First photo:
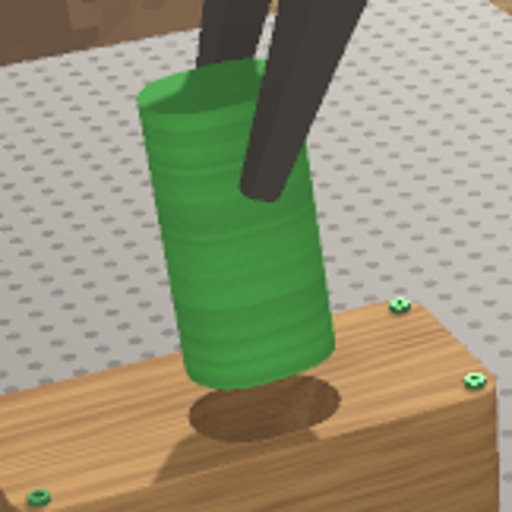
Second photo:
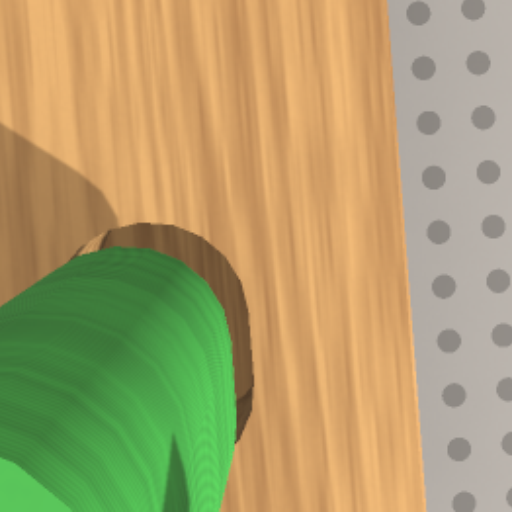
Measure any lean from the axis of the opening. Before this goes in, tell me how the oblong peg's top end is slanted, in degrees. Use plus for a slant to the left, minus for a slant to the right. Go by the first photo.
+4°
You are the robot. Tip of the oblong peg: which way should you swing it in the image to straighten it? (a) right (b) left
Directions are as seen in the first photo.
b
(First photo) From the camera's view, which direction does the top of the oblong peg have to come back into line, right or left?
Right
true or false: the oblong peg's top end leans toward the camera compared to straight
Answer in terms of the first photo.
false
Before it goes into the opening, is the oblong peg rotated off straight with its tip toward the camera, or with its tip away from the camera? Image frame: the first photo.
It's rotated with its tip toward the camera.
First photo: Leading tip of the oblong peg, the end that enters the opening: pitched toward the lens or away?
Toward the lens
